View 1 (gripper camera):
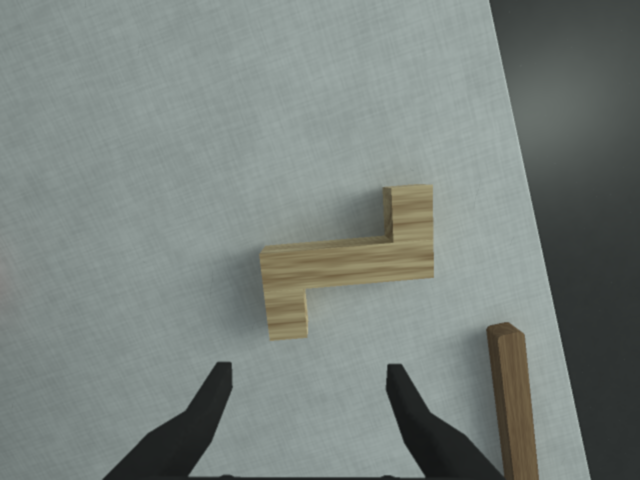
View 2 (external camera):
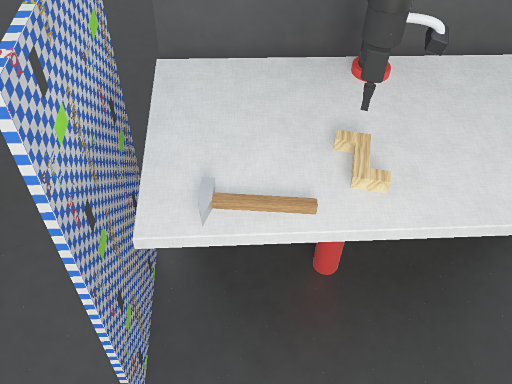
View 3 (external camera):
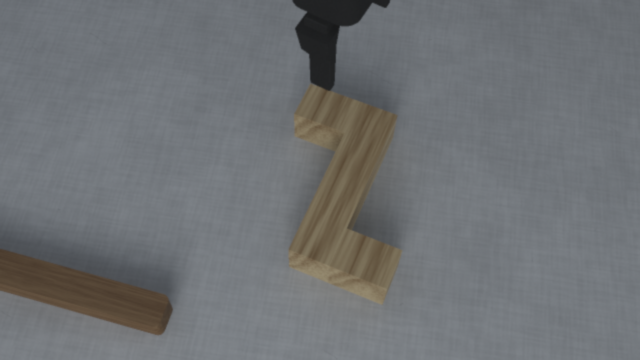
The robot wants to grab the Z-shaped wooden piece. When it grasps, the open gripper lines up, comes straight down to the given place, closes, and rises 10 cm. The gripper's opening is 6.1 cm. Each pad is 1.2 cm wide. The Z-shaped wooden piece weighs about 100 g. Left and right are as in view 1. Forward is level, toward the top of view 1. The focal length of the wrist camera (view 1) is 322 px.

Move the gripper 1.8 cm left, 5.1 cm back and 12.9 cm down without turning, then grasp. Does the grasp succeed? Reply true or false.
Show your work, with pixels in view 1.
Open fingertips: (252, 336) and (326, 337)
Their height above the table: 0.7 cm
Way in: clear.
Between the pads: nothing. They close 0.3 cm to the side of it.
Answer: false

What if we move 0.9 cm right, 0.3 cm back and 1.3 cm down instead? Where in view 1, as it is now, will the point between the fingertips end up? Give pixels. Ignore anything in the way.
(330, 364)

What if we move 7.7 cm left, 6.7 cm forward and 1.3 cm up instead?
(62, 212)

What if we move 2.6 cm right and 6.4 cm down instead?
(354, 310)
